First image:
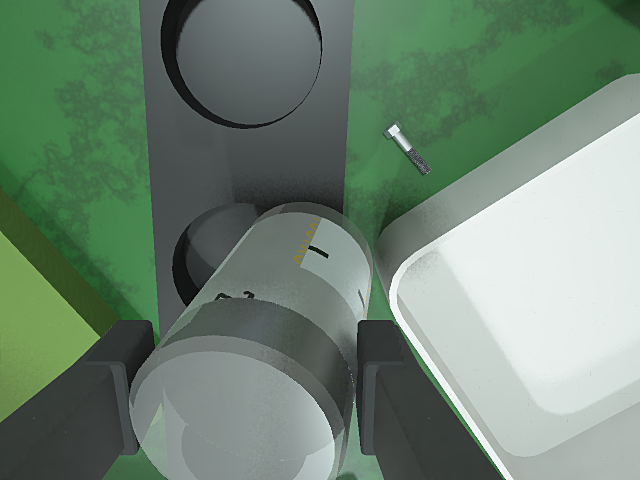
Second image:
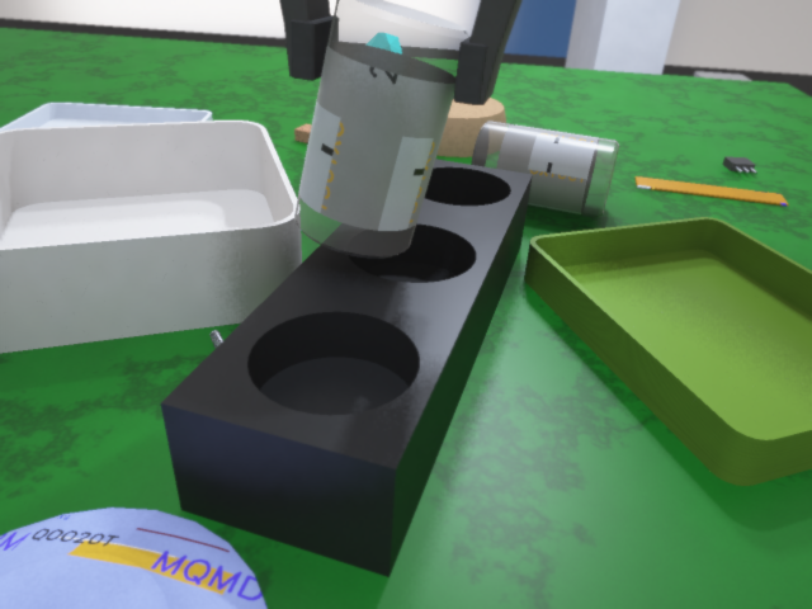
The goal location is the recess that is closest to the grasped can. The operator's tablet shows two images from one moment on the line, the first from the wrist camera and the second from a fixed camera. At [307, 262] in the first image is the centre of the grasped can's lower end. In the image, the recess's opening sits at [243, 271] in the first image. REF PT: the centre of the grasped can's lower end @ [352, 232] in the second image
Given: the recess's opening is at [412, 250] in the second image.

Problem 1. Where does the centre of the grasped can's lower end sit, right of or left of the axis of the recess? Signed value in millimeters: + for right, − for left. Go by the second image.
-22.8
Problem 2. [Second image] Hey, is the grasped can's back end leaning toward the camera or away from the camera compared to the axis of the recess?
away
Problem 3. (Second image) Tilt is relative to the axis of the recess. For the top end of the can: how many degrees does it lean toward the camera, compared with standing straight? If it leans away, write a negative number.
-3°
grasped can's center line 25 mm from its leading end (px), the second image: [367, 169]
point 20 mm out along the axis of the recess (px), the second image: [415, 201]
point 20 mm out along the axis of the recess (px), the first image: [235, 294]
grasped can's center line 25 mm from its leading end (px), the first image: [291, 300]
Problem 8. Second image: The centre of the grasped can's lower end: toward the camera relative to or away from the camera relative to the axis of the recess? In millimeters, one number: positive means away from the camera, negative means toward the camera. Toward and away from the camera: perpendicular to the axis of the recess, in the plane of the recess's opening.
1.3
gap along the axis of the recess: 5.9 mm
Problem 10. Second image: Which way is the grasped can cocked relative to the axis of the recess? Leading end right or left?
left
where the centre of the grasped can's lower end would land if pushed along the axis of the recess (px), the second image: [352, 246]
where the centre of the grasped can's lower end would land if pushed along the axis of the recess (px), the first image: [307, 257]
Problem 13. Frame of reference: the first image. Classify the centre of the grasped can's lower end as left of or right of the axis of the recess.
right
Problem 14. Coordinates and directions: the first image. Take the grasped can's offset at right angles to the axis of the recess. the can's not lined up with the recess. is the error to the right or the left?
to the right
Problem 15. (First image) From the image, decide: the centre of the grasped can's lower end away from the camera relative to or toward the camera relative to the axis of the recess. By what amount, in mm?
toward, 9.4 mm
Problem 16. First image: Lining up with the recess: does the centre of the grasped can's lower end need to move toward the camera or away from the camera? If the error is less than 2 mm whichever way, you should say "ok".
away
